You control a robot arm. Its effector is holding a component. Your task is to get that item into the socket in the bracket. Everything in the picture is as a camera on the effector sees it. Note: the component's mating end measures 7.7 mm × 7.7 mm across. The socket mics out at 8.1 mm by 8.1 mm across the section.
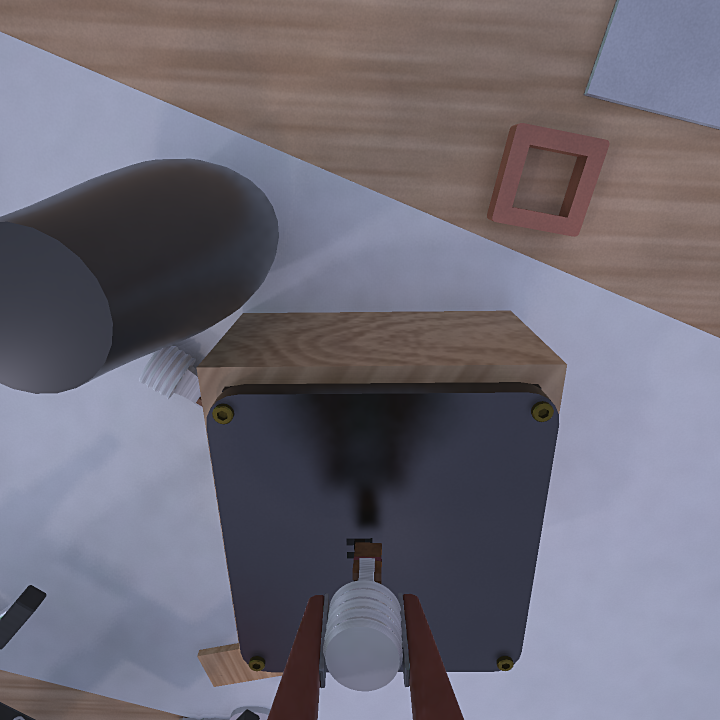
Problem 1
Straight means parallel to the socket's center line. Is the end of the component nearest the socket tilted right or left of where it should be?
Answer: right
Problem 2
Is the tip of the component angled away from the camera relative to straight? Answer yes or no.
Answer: yes
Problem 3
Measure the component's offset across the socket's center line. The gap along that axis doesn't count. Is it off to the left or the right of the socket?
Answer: right
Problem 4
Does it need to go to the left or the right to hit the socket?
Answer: left
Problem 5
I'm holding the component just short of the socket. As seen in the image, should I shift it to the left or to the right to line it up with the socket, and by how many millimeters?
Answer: To the left, 2.7 mm
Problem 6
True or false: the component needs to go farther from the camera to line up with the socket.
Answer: True
